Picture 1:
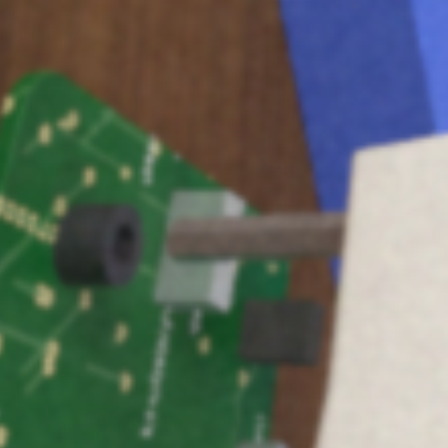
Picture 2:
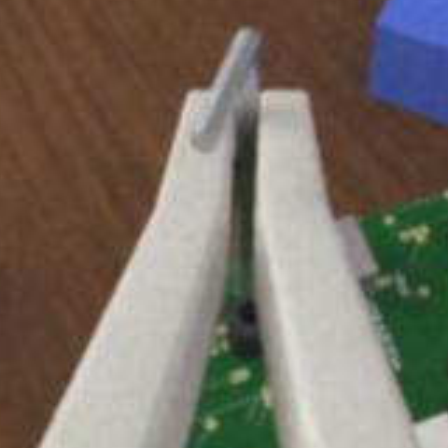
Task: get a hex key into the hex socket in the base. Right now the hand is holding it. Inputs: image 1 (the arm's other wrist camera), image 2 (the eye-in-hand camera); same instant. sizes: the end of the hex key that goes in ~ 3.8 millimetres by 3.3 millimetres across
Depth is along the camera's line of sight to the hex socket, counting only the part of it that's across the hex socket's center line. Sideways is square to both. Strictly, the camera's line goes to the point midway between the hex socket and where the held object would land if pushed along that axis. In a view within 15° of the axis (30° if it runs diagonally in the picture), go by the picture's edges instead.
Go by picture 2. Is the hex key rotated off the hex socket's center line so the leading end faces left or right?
right
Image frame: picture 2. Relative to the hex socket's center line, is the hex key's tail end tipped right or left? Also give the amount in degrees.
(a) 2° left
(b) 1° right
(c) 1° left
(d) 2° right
a
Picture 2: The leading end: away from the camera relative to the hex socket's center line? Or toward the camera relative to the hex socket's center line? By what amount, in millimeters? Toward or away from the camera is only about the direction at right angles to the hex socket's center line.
0 mm
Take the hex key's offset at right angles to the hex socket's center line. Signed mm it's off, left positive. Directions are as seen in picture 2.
1 mm
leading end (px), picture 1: (174, 241)
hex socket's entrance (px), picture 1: (124, 245)
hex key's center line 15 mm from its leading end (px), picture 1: (319, 235)
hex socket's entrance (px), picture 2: (250, 312)
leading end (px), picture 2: (244, 287)
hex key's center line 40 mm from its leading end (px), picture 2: (245, 84)
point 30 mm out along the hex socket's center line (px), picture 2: (258, 169)
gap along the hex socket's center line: 6 mm
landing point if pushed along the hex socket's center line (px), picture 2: (243, 314)
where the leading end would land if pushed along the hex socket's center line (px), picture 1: (118, 241)
